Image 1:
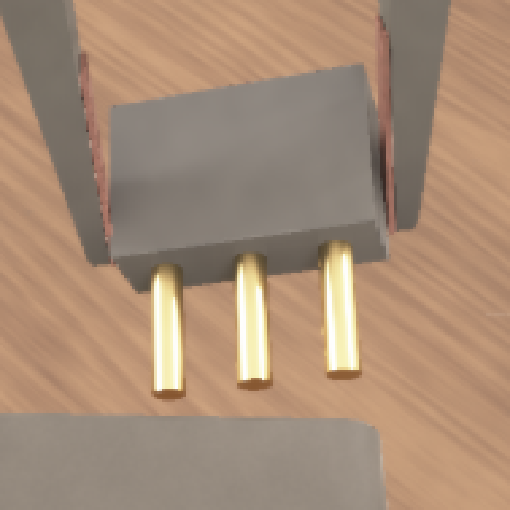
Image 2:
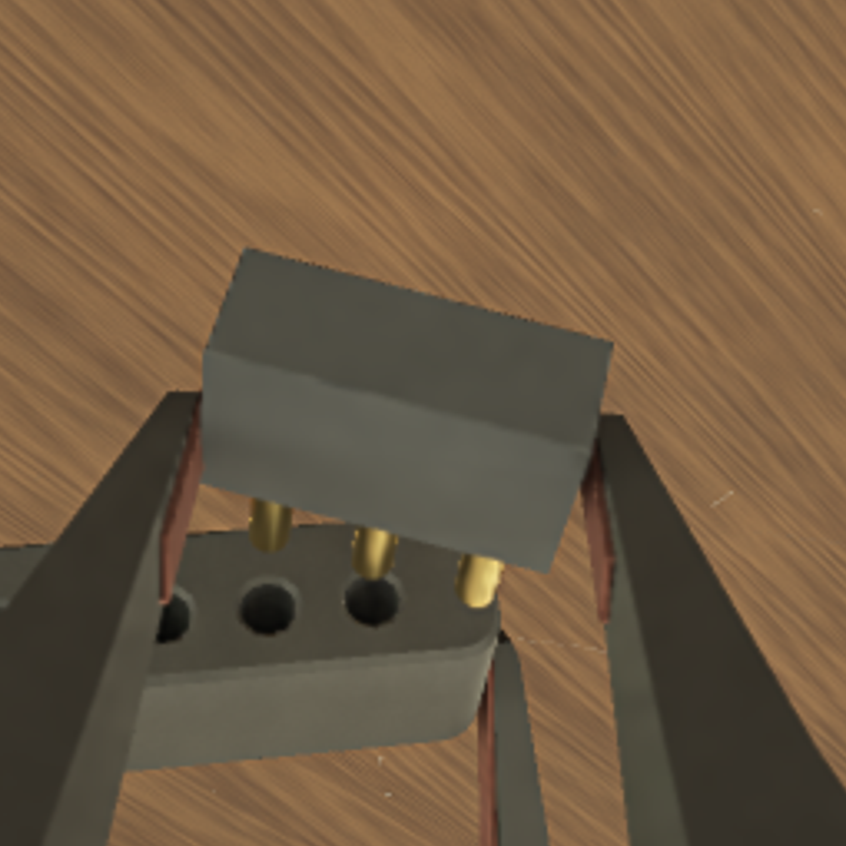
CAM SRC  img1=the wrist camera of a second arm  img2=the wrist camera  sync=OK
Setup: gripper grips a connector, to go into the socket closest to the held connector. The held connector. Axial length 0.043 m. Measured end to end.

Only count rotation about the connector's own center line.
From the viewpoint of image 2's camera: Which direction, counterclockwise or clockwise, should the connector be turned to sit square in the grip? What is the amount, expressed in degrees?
11 degrees counterclockwise
